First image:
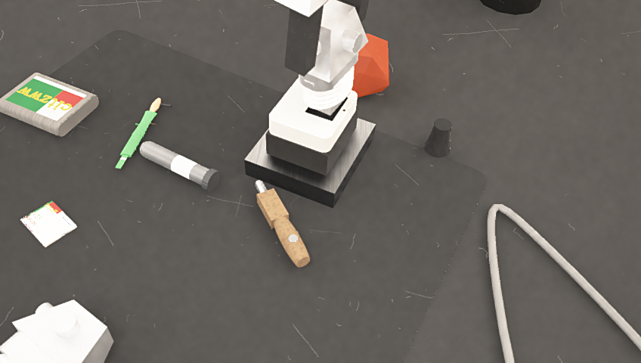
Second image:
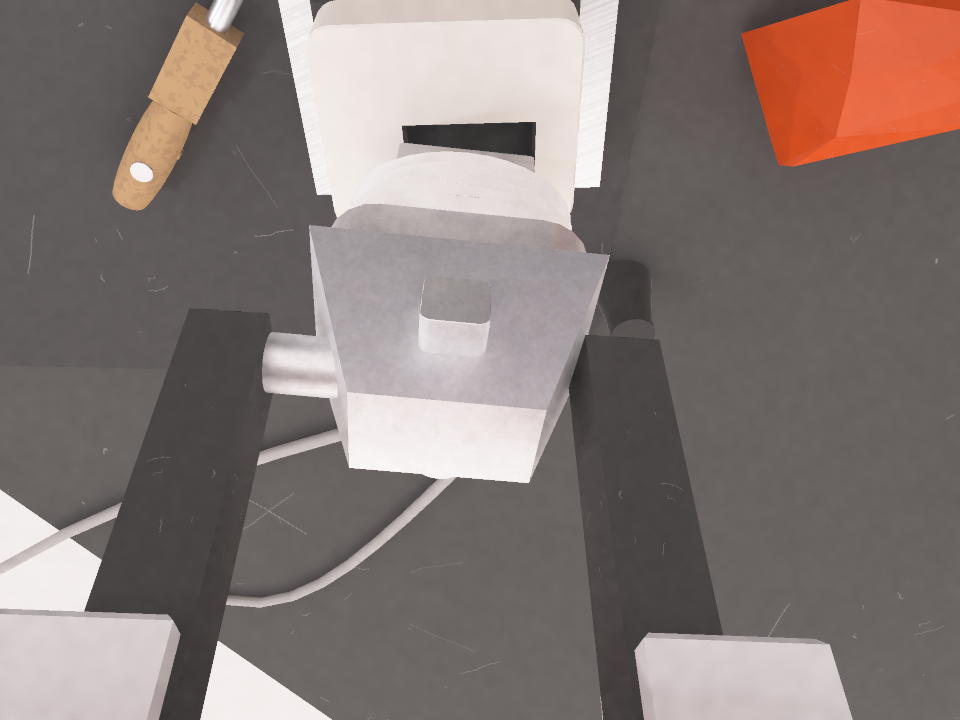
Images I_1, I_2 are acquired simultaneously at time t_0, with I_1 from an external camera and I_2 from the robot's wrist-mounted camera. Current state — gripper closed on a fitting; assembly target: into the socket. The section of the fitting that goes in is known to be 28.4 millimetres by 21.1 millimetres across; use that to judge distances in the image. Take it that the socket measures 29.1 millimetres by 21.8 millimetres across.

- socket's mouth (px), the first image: [326, 104]
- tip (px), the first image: [328, 99]
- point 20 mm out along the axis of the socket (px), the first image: [328, 83]
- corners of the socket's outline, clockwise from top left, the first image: [321, 88], [348, 97], [332, 121], [304, 111]
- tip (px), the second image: [463, 190]
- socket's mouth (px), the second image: [470, 168]
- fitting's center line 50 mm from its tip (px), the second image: [450, 343]
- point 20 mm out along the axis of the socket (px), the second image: [470, 218]
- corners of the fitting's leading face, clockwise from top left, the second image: [403, 142], [530, 156], [517, 234], [400, 222]
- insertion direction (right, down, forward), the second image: [-0.01, -0.70, 0.72]
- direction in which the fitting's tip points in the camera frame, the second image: [0.03, -0.69, 0.73]
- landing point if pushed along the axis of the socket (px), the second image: [463, 174]
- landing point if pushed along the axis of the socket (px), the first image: [327, 106]
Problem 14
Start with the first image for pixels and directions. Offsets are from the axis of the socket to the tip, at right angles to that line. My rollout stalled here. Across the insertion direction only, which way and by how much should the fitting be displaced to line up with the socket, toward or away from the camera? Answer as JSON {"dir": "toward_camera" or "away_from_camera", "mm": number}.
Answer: {"dir": "away_from_camera", "mm": 2}
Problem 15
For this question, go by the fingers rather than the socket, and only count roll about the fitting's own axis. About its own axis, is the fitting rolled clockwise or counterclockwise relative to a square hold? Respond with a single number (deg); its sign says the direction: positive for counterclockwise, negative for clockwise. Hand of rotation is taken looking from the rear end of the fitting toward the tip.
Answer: 0
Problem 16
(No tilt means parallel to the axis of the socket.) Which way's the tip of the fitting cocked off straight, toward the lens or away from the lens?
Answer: Away
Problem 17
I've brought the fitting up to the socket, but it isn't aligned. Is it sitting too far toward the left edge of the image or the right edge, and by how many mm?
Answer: The right edge, 1 mm
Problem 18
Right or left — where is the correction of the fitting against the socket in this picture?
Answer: Left
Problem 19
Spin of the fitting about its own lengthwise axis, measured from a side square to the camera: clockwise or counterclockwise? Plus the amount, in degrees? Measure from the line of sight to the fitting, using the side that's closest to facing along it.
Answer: clockwise, 30°
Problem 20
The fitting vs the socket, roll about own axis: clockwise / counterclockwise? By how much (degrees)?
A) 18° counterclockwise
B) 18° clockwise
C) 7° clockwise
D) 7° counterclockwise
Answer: C
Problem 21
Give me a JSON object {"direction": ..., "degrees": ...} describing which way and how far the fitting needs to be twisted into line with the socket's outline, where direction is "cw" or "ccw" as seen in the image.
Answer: {"direction": "ccw", "degrees": 7}
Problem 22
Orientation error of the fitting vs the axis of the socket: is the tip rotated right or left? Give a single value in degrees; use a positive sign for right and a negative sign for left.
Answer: 1
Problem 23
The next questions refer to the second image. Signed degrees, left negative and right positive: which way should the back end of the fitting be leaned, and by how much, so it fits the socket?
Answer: +2°
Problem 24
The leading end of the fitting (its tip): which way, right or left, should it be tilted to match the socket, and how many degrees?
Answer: Left, 2°
